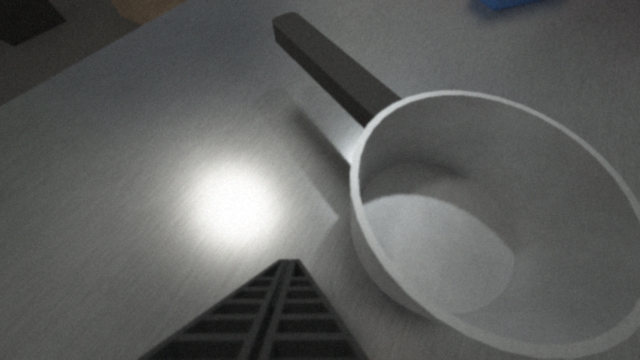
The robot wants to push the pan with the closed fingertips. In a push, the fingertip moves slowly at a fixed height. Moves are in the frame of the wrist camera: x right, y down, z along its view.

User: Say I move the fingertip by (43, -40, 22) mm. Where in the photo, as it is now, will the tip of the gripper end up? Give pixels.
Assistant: (366, 185)

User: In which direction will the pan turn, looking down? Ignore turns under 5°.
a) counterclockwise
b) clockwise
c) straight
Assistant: b

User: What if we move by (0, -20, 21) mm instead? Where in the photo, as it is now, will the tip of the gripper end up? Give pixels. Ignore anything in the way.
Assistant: (294, 220)

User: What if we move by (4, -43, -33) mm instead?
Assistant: (287, 180)

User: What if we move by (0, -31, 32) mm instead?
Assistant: (296, 199)
